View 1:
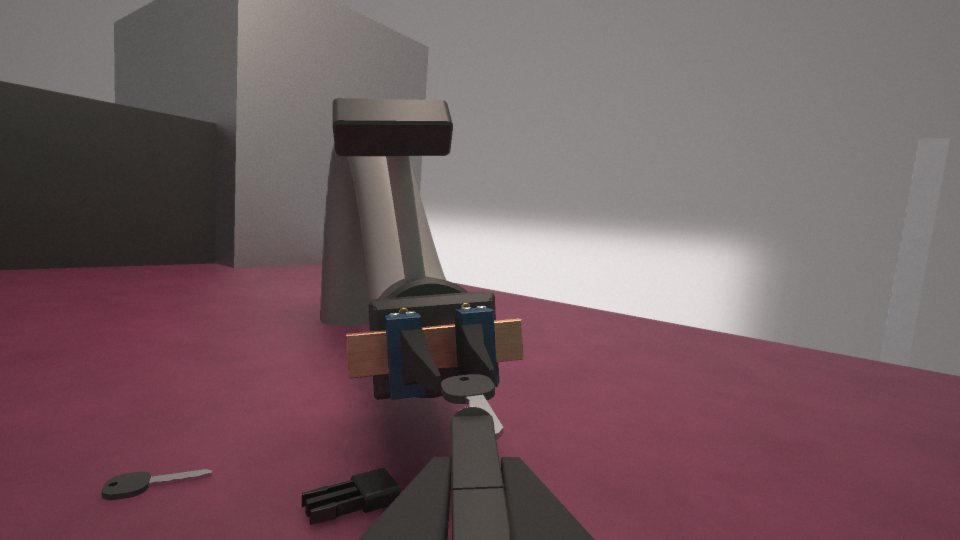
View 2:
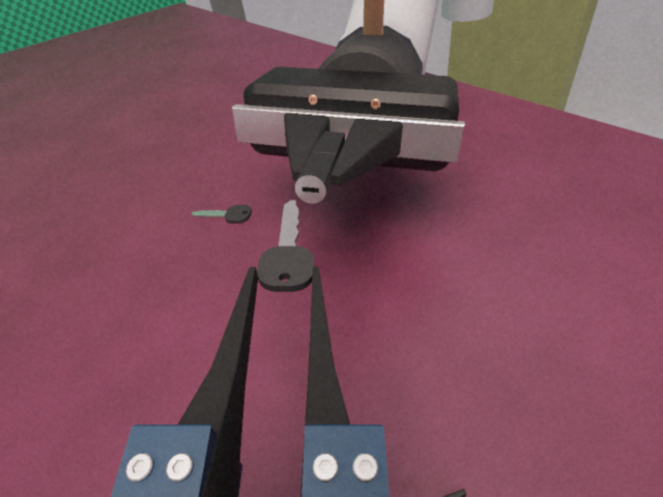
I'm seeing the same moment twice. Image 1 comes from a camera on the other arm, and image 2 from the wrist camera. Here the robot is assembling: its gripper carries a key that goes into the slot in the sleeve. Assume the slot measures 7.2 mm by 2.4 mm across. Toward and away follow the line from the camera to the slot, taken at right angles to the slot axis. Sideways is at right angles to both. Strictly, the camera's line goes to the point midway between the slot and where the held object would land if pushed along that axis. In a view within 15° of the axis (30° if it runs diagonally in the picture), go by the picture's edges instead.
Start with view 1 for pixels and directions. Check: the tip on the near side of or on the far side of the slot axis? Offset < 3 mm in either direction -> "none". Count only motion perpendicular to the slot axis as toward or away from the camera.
far side
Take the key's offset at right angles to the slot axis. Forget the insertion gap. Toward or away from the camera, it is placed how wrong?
Too far away from the camera
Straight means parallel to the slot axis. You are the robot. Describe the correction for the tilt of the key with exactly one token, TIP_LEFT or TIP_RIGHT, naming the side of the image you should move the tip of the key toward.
TIP_LEFT
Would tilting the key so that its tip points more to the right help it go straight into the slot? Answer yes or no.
no
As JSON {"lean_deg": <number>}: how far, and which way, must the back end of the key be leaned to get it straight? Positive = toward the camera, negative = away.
{"lean_deg": 5.3}
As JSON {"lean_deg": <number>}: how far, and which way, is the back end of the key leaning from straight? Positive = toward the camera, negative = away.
{"lean_deg": -5.3}
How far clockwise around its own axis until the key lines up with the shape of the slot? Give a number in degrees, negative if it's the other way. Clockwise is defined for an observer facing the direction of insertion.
-0.7
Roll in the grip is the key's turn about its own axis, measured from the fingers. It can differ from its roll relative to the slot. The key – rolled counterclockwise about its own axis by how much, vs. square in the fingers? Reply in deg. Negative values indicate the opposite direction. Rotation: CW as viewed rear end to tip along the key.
0.0
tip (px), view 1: (495, 436)
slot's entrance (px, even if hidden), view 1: (471, 426)
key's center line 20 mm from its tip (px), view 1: (479, 408)
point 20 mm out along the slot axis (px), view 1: (469, 391)
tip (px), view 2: (293, 202)
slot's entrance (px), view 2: (310, 189)
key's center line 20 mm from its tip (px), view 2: (289, 234)
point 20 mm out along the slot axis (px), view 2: (298, 215)
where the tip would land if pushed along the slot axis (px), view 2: (294, 199)
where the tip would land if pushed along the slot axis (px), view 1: (495, 441)
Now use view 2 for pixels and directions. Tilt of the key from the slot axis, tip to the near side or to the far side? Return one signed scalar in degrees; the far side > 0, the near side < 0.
-1.5
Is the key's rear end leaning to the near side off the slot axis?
no
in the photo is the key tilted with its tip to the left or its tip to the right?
left
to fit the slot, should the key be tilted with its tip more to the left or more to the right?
right
